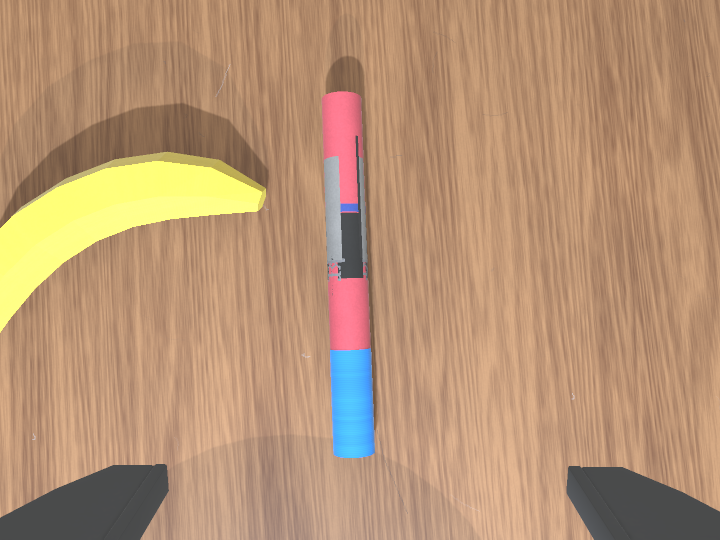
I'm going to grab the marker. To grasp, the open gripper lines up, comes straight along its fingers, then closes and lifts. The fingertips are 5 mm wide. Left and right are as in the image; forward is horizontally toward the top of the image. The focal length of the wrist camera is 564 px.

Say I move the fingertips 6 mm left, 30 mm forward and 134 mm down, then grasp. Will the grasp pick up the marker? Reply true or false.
true

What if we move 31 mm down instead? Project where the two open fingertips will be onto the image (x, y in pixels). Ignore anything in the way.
[220, 432] and [513, 433]

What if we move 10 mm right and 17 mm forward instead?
[233, 369] and [627, 370]

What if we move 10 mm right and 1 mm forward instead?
[235, 468] and [633, 470]

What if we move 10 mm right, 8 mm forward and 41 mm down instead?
[275, 387] and [546, 388]

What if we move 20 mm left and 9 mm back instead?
[43, 532] and [440, 534]

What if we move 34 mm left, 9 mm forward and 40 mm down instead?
[82, 383] and [354, 384]

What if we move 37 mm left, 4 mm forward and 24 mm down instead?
[30, 419] and [338, 420]
